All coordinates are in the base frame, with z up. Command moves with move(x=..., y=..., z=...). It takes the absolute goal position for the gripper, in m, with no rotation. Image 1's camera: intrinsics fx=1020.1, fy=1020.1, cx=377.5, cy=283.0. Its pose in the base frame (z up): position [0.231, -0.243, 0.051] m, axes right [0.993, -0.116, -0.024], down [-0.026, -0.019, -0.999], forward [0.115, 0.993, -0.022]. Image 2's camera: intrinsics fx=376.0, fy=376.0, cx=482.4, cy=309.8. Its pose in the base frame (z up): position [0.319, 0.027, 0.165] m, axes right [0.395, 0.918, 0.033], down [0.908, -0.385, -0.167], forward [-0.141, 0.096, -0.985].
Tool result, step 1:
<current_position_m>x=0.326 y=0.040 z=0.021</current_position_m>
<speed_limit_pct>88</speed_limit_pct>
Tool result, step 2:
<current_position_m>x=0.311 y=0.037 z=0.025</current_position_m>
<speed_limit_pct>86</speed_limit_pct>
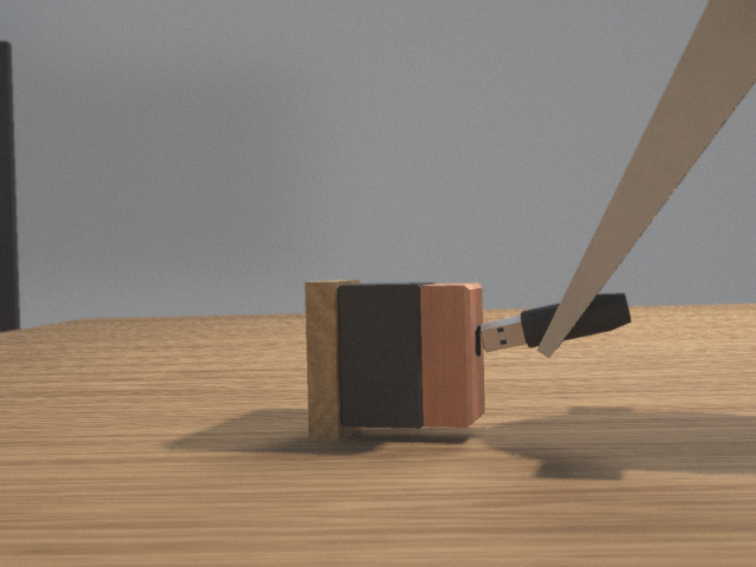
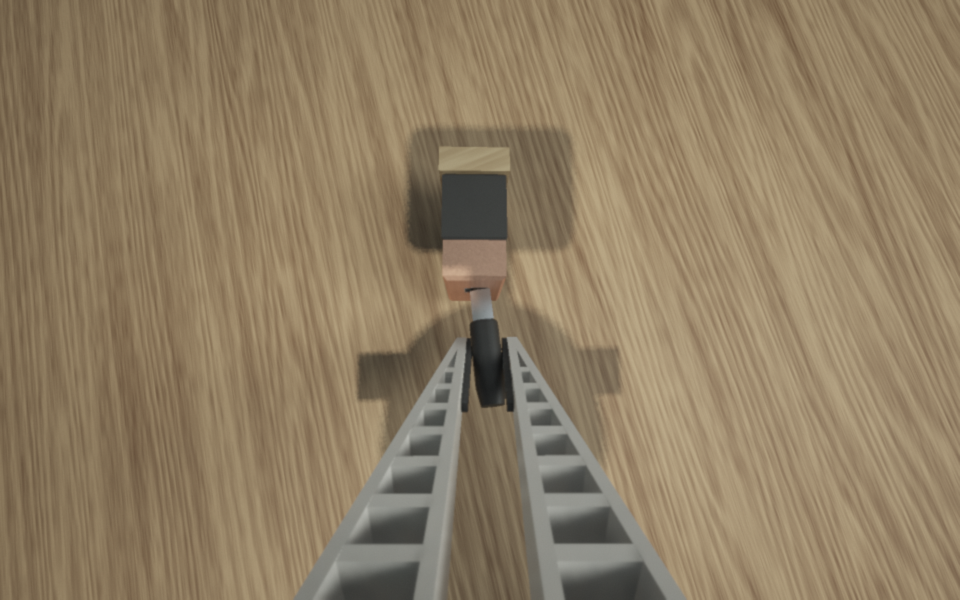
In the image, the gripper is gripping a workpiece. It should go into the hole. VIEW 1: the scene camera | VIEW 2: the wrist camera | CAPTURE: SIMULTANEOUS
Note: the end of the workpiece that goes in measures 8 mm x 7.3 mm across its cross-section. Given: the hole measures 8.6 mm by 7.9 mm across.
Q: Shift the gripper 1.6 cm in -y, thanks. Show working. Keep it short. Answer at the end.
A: Now at x=0.311 y=0.037 z=0.025
Move by x=0.000 y=-0.016 z=0.000
x: 0.311 + 0.000 = 0.311
y: 0.037 - 0.016 = 0.021
z: 0.025 + 0.000 = 0.025
=> move(x=0.311, y=0.021, z=0.025)
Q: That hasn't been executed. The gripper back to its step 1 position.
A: move(x=0.326, y=0.040, z=0.021)
